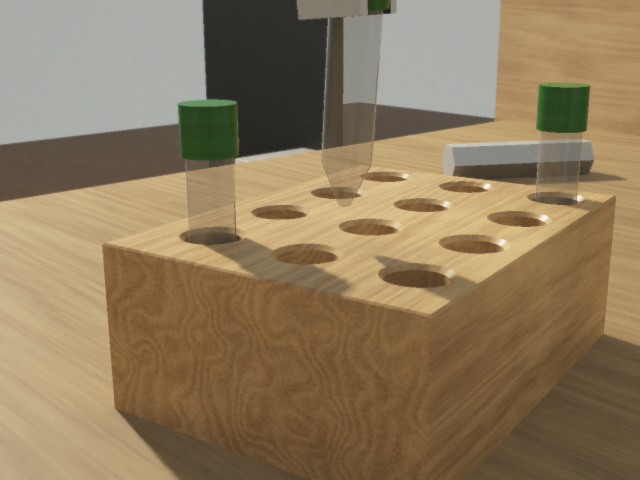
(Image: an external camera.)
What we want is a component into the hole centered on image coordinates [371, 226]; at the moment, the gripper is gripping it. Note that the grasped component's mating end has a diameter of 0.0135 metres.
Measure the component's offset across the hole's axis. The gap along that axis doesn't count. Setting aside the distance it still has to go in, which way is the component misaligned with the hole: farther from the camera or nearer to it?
Nearer
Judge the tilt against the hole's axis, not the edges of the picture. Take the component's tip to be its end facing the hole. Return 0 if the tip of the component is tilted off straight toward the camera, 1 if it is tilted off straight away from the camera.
1
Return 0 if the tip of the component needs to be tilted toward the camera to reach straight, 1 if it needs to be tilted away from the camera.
0
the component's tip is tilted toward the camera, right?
no
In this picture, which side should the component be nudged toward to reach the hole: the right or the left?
It should be nudged toward the right.
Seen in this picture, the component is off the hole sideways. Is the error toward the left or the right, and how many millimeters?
Toward the left, 7.7 mm
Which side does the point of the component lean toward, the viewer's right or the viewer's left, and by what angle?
The viewer's left, 3°
